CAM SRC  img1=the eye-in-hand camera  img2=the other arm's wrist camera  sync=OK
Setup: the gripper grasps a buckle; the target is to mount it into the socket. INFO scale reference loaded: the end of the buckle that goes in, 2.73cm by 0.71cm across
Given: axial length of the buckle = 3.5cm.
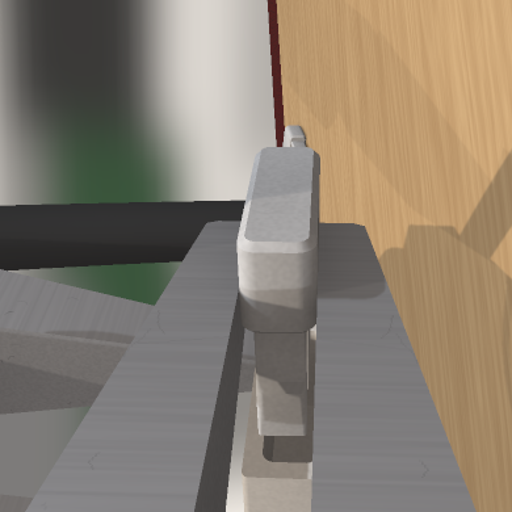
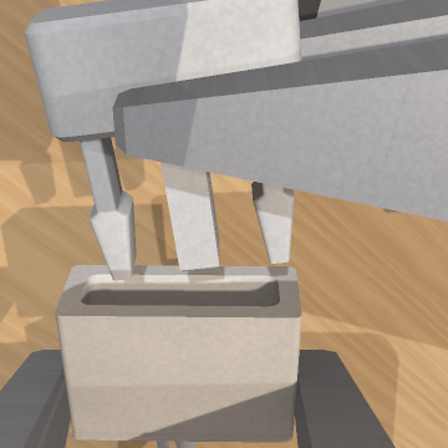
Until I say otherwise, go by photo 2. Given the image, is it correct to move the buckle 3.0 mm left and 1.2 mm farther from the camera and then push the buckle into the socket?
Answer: No. Swing the buckle's tail end 7° right, pivoting on its leading end. Then make that move, and push it straight in.
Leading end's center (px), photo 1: [286, 380]
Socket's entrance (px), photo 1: [294, 390]
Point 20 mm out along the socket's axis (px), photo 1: [293, 301]
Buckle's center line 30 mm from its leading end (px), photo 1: [283, 216]
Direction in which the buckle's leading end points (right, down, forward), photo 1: [0.00, 0.88, 0.47]
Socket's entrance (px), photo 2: [181, 289]
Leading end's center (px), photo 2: [200, 258]
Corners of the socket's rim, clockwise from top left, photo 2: [88, 274], [277, 275], [280, 306], [78, 304]
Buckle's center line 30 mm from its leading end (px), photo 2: [165, 40]
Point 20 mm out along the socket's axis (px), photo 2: [176, 160]
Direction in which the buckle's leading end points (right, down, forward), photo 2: [0.12, 0.83, 0.54]
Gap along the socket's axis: 5.8 mm
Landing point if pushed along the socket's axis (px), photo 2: [201, 293]
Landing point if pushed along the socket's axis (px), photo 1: [287, 404]
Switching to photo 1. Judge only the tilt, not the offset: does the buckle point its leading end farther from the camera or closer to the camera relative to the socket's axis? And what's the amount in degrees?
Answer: Closer, 7°
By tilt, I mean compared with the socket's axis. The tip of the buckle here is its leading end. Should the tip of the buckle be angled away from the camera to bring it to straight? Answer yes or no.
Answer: yes
